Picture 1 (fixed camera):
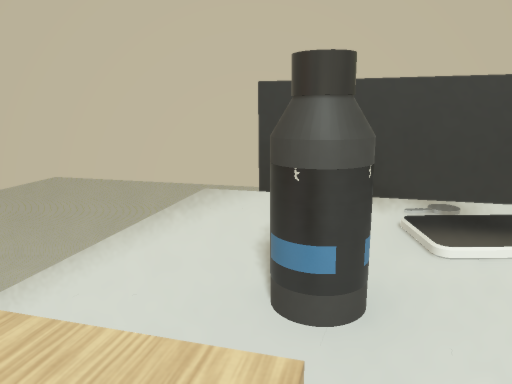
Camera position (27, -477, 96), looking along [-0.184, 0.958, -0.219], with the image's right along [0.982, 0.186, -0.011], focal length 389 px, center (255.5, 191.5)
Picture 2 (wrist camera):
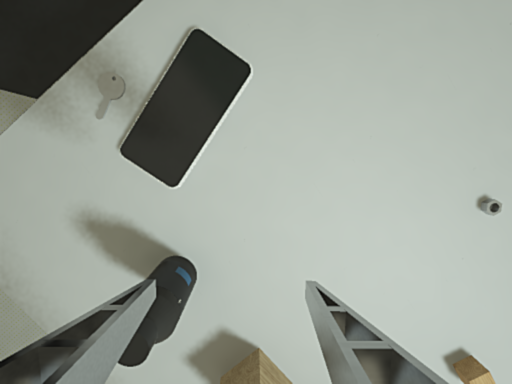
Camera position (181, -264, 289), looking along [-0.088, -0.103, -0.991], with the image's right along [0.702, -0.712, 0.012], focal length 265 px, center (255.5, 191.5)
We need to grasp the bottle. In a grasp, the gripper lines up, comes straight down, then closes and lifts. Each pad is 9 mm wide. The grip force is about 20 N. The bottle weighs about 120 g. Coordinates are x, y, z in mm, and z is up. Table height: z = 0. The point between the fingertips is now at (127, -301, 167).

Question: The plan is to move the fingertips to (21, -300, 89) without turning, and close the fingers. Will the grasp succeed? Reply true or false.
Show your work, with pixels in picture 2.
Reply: Open fingertips: (101, 327) and (191, 328)
Their height above the table: 89 mm
Way in: clear.
The fingers overlap it by 29 mm from their tips.
Width at the pads: 38 mm
Once gripped, the pads press on it about 30° from head-on.
Weight: about 120 g
Center of mass: (161, 298), 4 mm horizontally from the middle of where it's gripped
The pads can hold that.
Answer: true

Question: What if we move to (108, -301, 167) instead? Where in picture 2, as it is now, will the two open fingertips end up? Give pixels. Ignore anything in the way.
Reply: (129, 314) and (277, 315)
